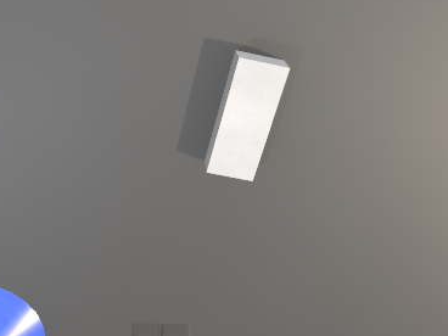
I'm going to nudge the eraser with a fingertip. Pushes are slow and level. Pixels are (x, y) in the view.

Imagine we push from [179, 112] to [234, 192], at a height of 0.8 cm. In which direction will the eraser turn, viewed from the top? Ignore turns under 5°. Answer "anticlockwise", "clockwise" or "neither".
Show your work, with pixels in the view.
In the view, it goes mostly down.
The center of mass is at [244, 117].
The push's line passes left of the center of mass.
Pushing down, left of the center of mass, turns it counterclockwise.
Answer: anticlockwise
